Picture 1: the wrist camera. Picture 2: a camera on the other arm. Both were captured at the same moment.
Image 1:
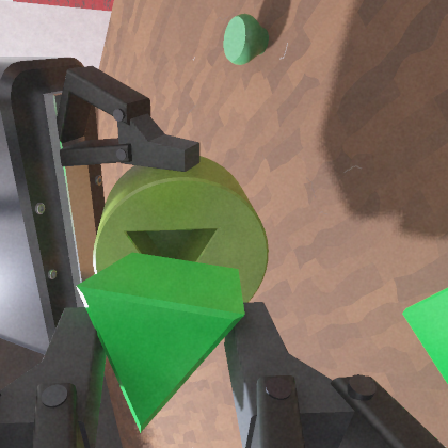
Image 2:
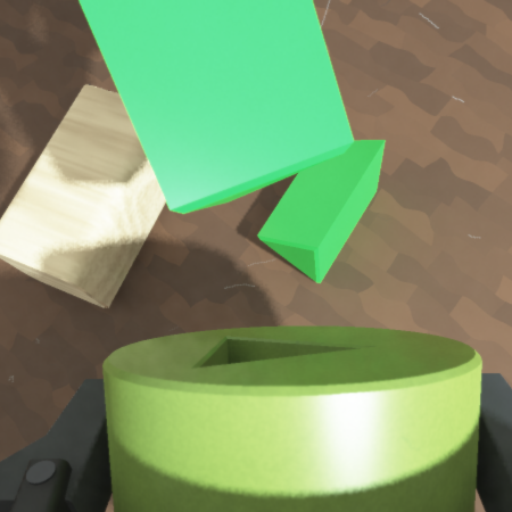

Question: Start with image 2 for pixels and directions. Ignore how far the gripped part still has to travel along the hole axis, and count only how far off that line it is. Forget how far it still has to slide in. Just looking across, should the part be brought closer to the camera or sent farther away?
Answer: closer
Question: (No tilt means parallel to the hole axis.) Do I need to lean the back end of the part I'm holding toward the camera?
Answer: No.
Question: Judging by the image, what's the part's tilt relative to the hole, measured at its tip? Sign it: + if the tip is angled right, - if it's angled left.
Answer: 19.9°
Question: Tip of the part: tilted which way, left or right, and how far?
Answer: 19.9° to the right
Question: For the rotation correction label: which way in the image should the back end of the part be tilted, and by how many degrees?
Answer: Right, 19.9°
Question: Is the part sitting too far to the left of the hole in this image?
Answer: Yes
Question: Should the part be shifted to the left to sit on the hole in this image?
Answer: No
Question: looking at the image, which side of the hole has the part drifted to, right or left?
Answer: left
